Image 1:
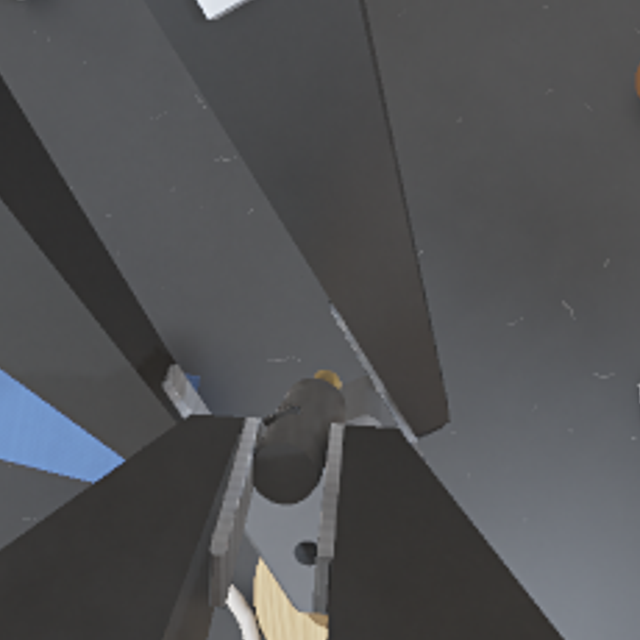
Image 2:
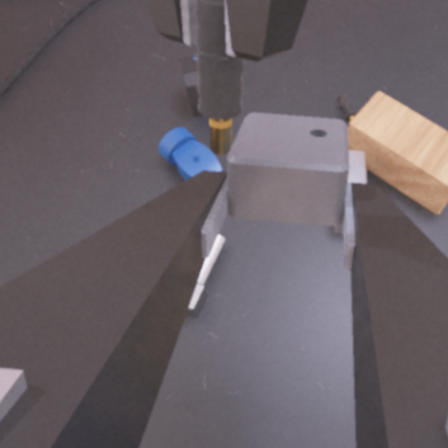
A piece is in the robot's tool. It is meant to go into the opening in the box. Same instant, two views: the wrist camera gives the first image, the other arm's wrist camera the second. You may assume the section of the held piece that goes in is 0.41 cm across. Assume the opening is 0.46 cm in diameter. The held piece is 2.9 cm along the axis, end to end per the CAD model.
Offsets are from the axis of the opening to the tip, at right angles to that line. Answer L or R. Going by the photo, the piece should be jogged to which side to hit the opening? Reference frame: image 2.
R

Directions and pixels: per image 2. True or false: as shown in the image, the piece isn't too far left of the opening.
False

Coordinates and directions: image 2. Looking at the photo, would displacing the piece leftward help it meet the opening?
No

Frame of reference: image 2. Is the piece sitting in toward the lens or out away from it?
in

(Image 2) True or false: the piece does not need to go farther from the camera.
False

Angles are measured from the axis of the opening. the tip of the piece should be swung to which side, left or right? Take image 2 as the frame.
right

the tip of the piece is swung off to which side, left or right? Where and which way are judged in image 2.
left

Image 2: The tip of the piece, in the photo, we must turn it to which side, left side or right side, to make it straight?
right

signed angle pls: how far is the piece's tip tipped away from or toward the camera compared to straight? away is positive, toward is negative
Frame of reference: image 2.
+6°

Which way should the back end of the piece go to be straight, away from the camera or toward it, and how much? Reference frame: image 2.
Away from the camera, 6 degrees.

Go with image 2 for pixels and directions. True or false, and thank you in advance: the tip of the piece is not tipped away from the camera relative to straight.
False
